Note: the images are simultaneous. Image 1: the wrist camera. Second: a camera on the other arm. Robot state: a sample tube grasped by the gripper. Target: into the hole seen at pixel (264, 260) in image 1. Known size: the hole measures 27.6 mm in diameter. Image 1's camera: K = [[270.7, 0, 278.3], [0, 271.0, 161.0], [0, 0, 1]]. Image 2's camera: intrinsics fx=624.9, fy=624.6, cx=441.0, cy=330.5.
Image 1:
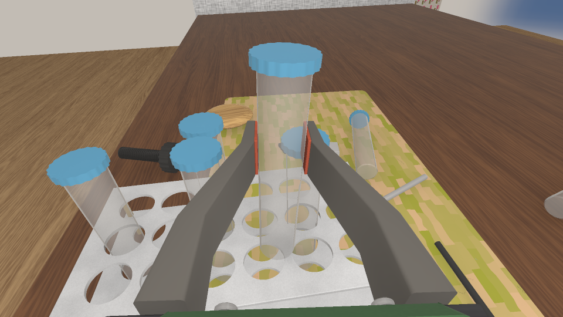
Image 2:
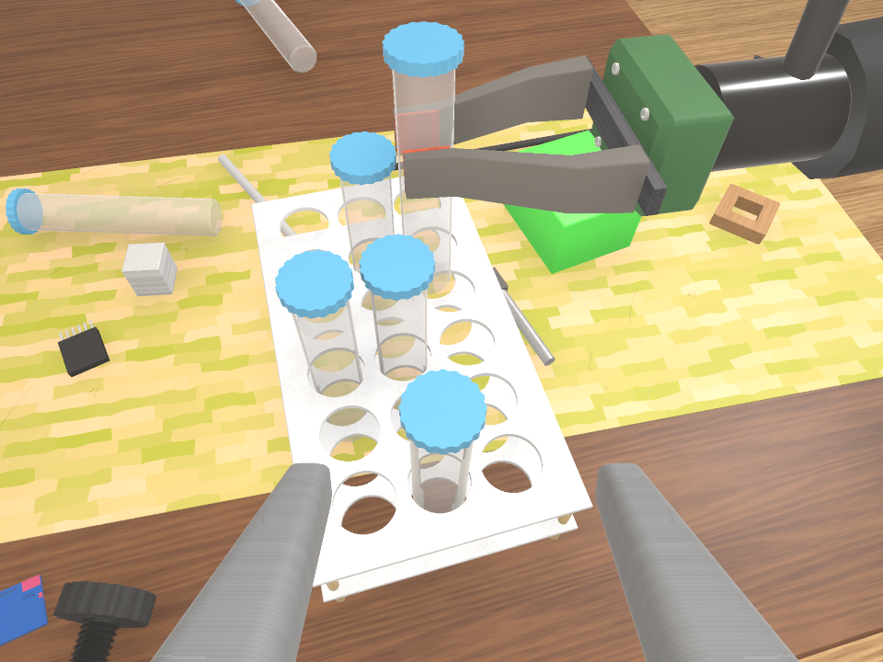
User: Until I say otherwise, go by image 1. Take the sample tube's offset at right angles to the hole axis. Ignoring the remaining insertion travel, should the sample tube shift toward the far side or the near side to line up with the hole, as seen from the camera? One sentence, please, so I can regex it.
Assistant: It should shift toward the near side.
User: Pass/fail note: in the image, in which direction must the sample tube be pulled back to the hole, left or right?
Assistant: Left
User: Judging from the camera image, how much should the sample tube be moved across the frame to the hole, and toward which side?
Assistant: 9.5 mm toward the left
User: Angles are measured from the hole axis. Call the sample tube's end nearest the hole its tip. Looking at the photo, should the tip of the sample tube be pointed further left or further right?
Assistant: It should be pointed further right.
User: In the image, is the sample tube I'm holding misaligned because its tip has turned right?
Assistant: No
